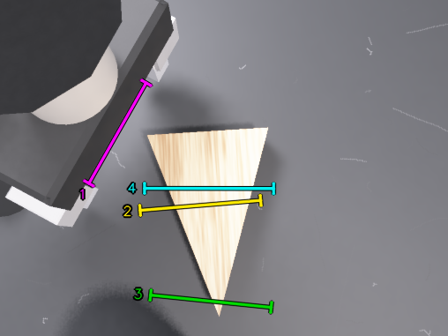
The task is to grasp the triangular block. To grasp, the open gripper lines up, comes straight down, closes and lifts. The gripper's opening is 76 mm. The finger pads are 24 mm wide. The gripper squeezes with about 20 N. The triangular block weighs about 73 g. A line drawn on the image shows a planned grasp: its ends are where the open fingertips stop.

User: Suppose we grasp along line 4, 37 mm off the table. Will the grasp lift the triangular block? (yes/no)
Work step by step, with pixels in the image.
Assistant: Open fingertips: (144, 188) and (273, 188)
Way in: clear.
Between the pads: nothing. They close 8 mm short of it.
Answer: no
